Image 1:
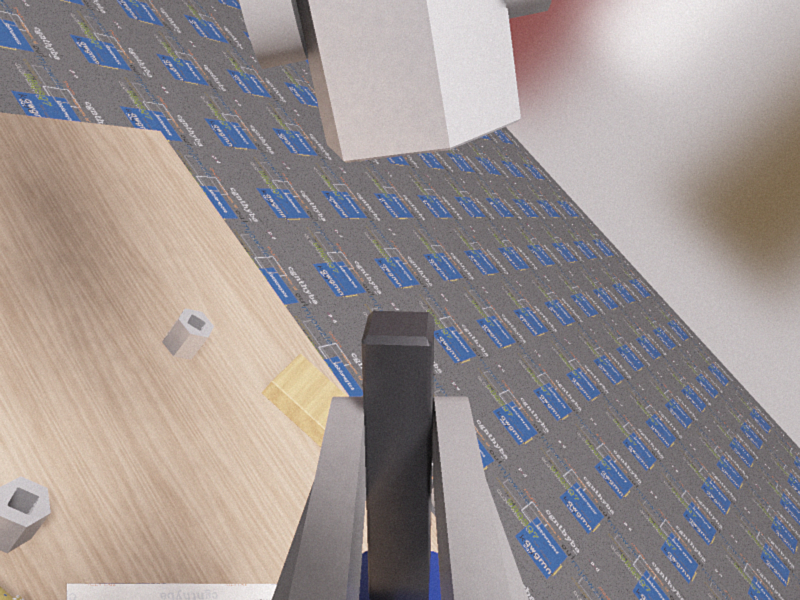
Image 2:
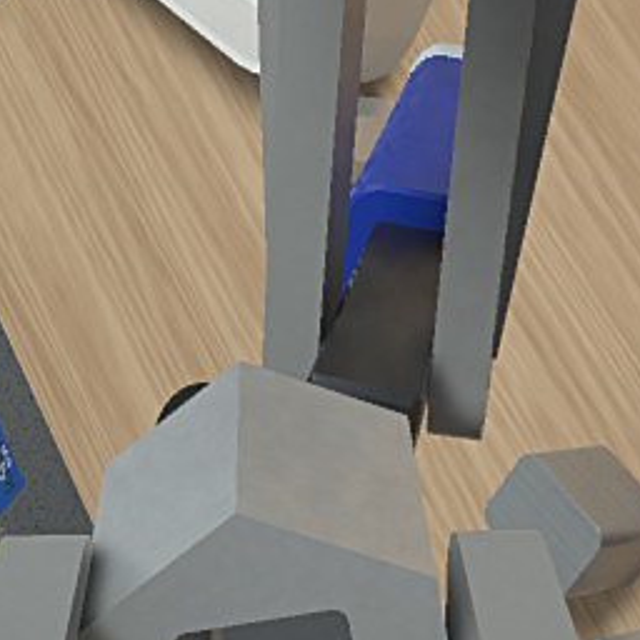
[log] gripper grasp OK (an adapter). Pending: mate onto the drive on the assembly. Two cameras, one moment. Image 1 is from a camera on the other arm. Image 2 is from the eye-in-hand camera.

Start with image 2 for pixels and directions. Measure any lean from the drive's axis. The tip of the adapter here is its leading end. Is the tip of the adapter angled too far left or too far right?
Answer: Too far left

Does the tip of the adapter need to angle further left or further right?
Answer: Further right

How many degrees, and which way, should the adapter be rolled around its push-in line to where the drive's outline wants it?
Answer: 18° clockwise.

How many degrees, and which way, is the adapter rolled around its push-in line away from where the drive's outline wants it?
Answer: 18° counterclockwise.

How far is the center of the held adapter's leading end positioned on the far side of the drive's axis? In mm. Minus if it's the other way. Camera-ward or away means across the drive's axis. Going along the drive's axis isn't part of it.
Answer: -4.6

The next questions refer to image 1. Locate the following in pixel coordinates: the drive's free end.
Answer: [399, 323]

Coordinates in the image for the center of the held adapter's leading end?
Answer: [420, 134]

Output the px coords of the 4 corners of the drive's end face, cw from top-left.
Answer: [373, 310], [429, 311], [426, 337], [366, 335]

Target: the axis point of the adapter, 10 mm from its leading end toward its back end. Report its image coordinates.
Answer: [404, 45]

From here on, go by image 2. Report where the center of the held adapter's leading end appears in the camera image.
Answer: [271, 517]

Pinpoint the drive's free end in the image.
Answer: [354, 440]

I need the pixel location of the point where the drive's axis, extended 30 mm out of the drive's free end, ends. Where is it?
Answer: [295, 615]

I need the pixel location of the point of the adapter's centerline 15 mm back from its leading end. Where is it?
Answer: [272, 632]

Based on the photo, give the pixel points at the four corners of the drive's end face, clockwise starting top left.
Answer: [314, 386], [410, 406], [394, 494], [299, 474]

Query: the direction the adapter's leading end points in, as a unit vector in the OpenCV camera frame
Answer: [-0.01, -0.33, 0.95]

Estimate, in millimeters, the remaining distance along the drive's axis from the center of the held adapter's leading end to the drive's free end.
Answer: 26.8 mm

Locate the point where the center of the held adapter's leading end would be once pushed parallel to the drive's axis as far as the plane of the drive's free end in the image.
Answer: [328, 376]

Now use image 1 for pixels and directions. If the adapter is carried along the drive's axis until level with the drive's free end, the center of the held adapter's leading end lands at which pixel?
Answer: [418, 341]
